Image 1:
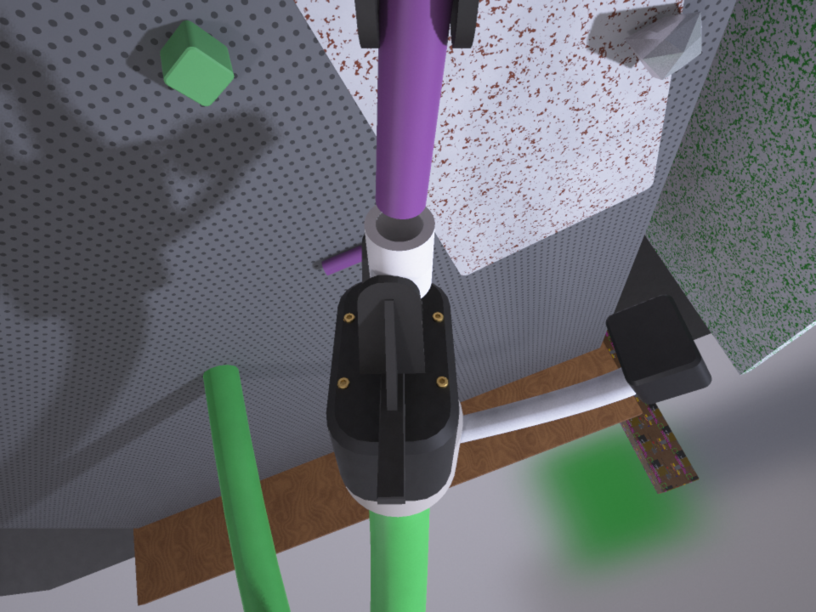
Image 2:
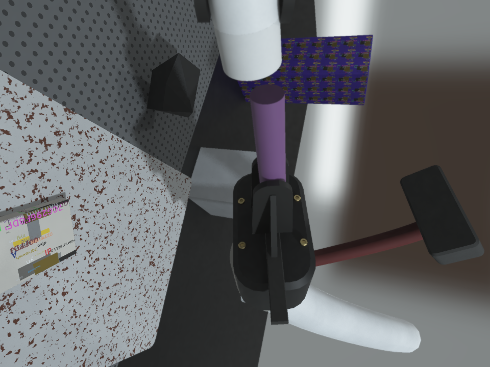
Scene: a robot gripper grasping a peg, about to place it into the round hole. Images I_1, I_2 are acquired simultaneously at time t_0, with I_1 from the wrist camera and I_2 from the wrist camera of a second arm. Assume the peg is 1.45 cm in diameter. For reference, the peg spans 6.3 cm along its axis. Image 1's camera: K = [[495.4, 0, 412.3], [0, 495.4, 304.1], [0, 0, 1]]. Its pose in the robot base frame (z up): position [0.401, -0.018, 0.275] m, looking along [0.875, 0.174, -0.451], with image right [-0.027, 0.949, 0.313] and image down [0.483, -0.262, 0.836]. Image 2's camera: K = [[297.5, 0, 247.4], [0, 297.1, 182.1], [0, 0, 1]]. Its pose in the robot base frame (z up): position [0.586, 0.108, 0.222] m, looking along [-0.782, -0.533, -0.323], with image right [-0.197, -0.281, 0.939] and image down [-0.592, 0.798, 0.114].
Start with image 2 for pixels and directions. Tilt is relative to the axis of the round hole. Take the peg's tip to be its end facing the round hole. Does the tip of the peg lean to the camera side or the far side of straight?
It leans to the far side, by 4°.
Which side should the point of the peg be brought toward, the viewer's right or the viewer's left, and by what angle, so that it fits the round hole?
The viewer's left, 2°
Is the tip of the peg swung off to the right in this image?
Yes.
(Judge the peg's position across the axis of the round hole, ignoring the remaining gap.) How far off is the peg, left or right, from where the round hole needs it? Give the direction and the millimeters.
4.5 mm right
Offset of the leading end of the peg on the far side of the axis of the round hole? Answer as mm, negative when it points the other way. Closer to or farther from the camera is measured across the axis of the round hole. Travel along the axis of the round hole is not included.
-0.7
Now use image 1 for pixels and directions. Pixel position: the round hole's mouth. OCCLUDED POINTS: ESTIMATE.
(399, 223)
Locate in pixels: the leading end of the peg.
(400, 200)
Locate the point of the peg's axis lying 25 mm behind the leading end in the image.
(406, 124)
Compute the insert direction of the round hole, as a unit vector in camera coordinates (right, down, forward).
[-0.01, 0.54, 0.84]
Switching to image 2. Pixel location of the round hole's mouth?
(252, 62)
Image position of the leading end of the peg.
(267, 94)
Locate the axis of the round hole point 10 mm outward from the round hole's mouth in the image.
(254, 85)
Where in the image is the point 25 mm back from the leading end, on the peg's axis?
(270, 139)
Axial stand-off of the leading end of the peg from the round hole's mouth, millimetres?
14.6 mm
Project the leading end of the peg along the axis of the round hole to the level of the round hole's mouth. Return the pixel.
(264, 62)
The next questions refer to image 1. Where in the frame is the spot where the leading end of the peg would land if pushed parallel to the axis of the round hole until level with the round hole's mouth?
(401, 234)
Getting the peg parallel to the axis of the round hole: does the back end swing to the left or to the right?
left
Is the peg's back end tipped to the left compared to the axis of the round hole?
no
